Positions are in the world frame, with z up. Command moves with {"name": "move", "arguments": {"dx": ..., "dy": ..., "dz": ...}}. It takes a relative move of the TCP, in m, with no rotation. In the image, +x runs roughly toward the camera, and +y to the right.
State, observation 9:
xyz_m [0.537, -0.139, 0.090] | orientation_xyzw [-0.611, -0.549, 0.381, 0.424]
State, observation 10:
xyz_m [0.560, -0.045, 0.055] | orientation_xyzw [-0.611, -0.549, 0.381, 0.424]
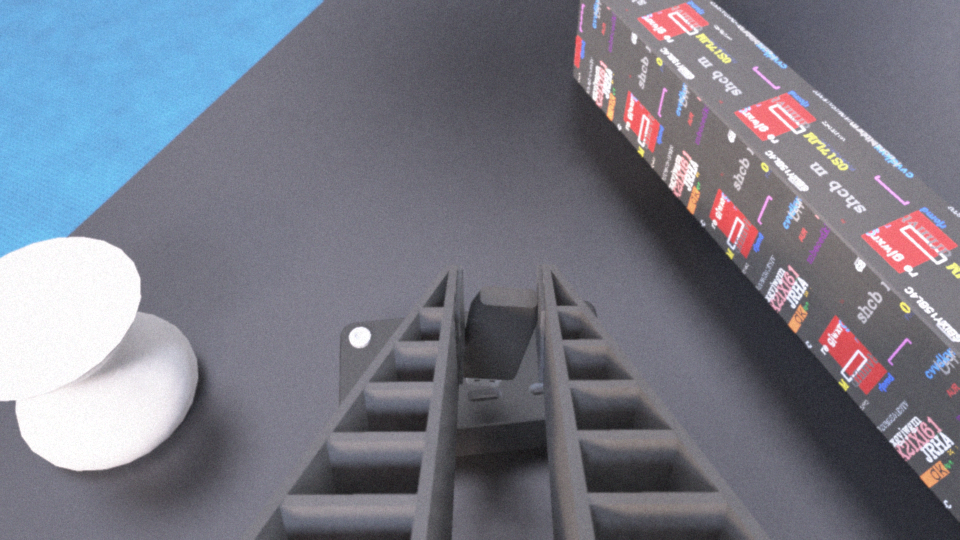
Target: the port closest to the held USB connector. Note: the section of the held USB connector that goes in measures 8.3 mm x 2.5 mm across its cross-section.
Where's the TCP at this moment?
[0.560, -0.045, 0.055]
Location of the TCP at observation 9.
[0.537, -0.139, 0.090]
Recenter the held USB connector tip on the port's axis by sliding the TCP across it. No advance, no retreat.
{"name": "move", "arguments": {"dx": 0.000, "dy": 0.000, "dz": 0.000}}
